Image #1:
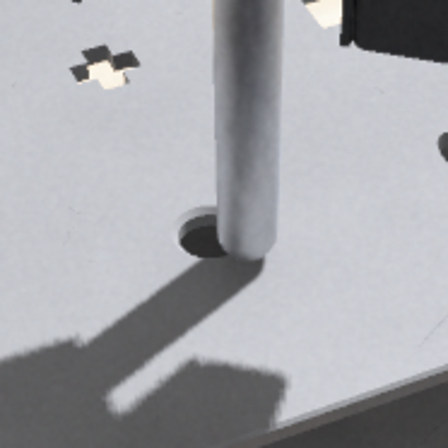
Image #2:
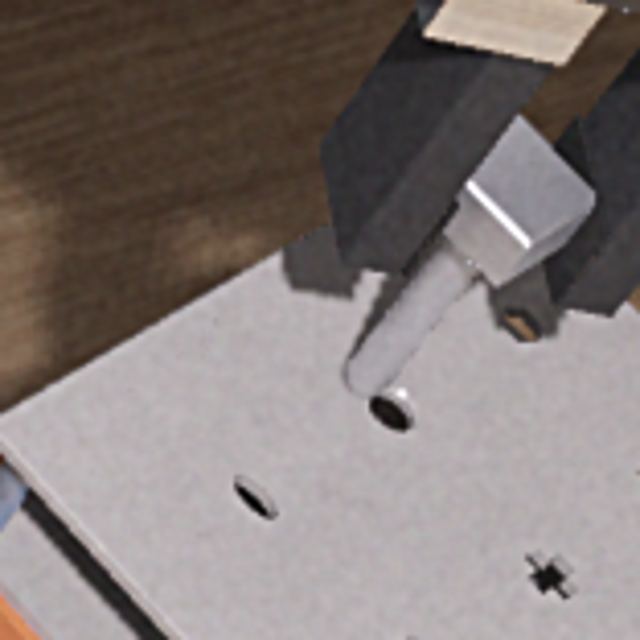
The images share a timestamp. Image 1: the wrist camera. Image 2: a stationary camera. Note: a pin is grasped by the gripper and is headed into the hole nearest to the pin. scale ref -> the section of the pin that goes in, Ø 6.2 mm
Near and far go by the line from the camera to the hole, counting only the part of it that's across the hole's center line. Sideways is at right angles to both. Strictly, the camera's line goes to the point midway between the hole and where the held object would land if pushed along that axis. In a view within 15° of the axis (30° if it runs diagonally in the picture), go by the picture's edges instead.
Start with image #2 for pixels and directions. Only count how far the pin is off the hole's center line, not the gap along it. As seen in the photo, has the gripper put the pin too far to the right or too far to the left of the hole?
It has put it too far to the left.
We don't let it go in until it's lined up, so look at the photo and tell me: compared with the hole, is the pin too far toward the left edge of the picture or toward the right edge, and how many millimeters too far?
Toward the left edge, 5.2 mm
